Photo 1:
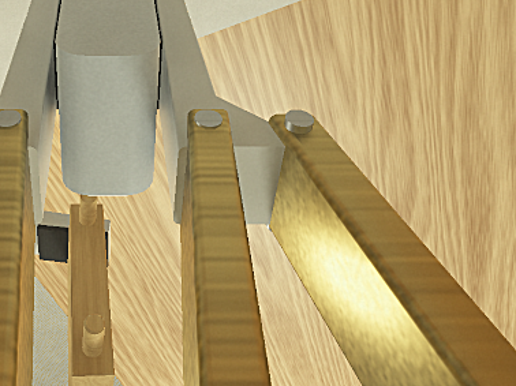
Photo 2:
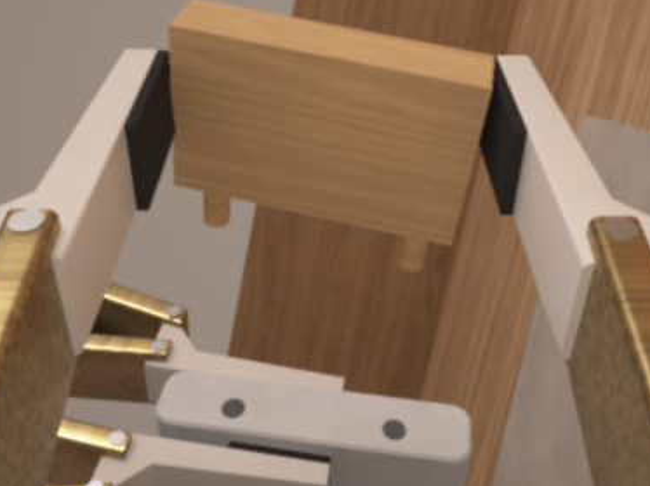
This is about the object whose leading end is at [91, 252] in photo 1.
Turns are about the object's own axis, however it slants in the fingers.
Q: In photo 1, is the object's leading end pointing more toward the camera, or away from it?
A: toward
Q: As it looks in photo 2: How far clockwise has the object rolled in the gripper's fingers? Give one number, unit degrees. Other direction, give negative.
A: 12.2
